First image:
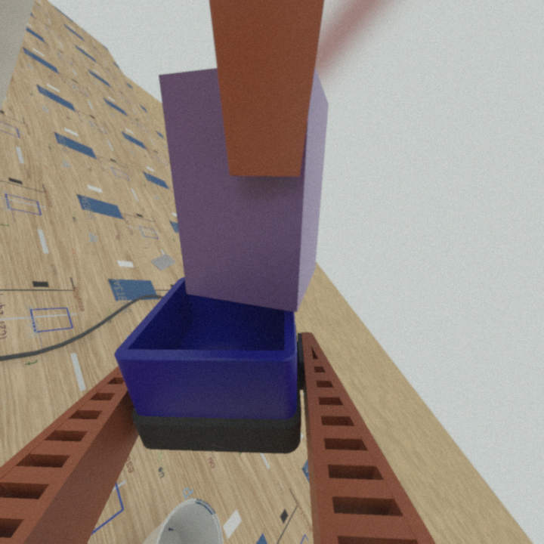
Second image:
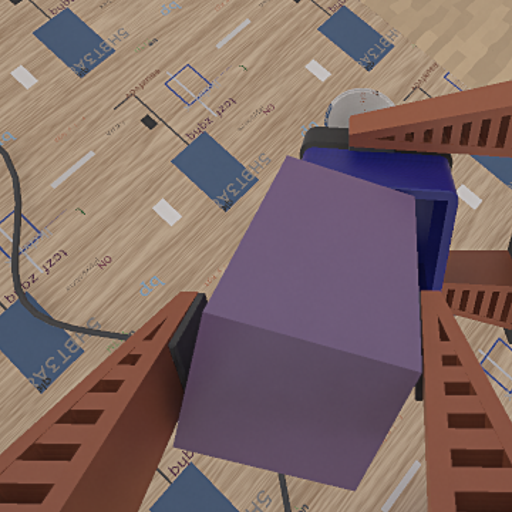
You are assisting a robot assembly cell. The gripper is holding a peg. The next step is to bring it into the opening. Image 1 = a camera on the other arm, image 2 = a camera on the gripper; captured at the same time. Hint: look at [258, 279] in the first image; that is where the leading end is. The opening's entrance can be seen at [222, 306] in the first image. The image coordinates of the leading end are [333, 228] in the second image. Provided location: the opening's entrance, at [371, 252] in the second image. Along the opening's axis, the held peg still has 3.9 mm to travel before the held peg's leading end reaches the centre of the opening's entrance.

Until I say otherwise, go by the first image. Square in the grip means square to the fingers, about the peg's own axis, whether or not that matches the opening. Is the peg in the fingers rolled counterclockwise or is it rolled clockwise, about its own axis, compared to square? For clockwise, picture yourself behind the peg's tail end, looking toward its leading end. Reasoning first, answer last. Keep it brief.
Across its leading end, its midline runs from [214, 273] to [307, 286]
Square in the fingers, that would run from [208, 280] to [307, 278]
So it's rolled about 21° clockwise
Final answer: Clockwise
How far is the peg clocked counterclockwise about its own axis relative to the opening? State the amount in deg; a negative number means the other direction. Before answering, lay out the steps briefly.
Across its leading end, its midline runs from [214, 273] to [307, 286]
Matched to the opening, that would run from [210, 278] to [308, 281]
So it's rolled about 14° clockwise
Final answer: -14
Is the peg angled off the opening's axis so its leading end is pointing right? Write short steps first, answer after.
Leading end at [258, 279]
30 mm back along its center line: [258, 195]
If it were straight, that would be at [253, 195]
The difference has a component of 5.1 px right
At about 3.09 px/mm, that's 5.1 / 3.09 = 1.7 mm
Its tail end leans asin(1.7 / 30) = 3° that way, so its leading end points left
Final answer: No
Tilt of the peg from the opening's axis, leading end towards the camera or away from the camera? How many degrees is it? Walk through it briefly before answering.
If it were straight, the peg would be seen about 64° from end-on
It's seen about 67° from end-on
Its tail end leans 67 - 64 = 3° away from the camera, so its leading end points towards the camera
Final answer: 3° towards
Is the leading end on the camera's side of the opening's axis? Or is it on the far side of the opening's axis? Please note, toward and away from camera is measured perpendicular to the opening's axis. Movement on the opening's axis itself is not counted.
Far side
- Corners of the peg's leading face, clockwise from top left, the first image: [186, 293], [235, 259], [315, 268], [297, 312]
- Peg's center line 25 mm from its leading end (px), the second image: [318, 286]
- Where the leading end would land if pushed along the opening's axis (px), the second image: [334, 220]
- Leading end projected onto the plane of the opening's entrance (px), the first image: [259, 289]
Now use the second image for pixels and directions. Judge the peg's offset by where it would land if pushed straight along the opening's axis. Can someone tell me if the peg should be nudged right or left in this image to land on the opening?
It should be nudged right.
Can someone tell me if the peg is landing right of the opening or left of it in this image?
It's landing left of it.
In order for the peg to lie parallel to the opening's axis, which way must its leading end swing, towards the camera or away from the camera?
Towards
